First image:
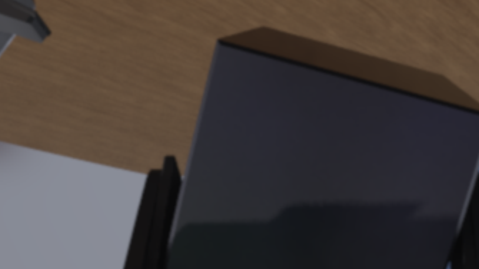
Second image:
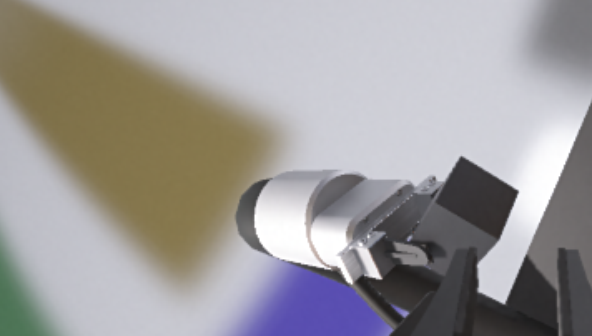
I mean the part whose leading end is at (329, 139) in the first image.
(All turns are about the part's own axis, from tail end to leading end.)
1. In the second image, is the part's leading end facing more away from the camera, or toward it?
Toward
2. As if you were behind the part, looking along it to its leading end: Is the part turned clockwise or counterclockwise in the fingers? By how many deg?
15° clockwise
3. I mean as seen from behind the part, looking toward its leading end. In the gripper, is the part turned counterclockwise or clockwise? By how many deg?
15° clockwise
